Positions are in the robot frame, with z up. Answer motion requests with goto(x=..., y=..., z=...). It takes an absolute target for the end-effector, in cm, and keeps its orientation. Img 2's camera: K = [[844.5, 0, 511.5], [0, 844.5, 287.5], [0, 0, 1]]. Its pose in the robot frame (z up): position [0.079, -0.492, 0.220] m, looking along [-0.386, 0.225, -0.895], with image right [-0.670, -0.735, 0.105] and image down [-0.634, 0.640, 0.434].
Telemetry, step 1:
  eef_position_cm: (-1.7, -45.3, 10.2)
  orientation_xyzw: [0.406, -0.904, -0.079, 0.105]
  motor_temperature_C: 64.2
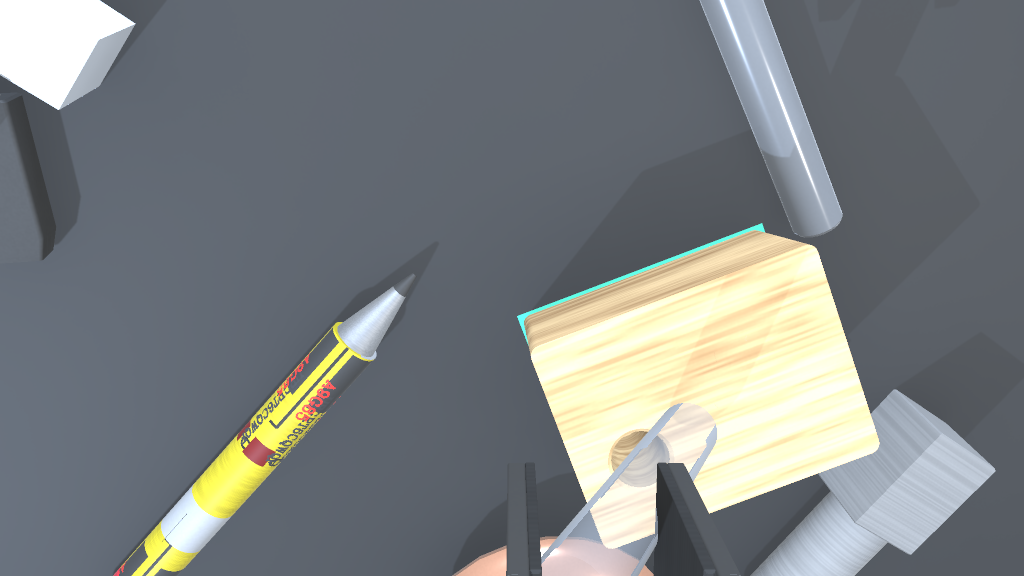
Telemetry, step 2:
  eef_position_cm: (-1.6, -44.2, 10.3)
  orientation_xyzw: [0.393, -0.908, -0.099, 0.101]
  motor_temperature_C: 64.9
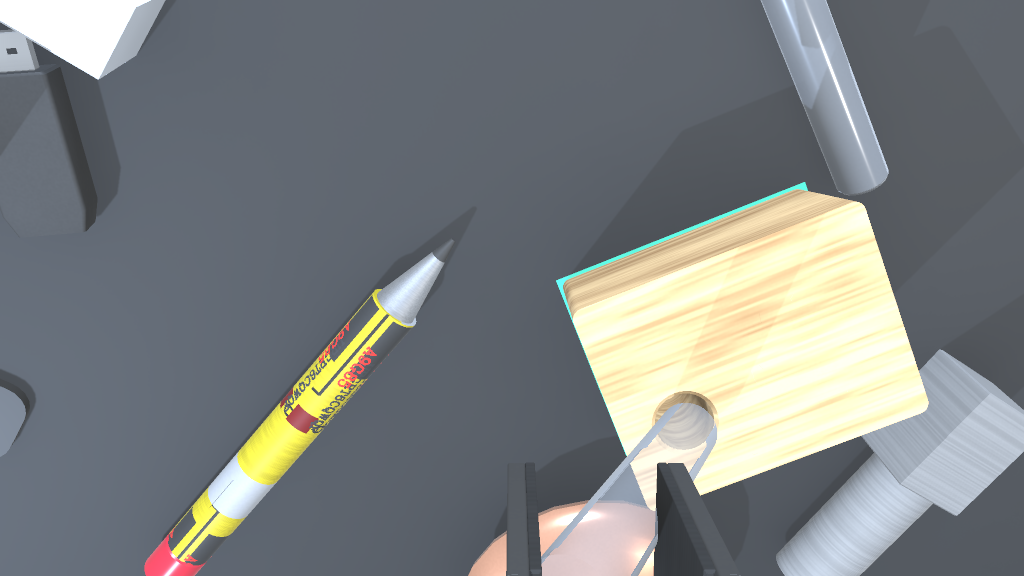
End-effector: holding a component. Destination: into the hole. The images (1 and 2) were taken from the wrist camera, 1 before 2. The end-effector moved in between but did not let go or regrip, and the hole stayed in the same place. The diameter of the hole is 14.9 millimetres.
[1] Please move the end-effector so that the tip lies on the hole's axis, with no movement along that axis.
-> goto(x=-1.6, y=-44.2, z=10.3)
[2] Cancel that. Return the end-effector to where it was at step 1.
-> goto(x=-1.7, y=-45.3, z=10.2)
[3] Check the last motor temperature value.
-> 64.9 C
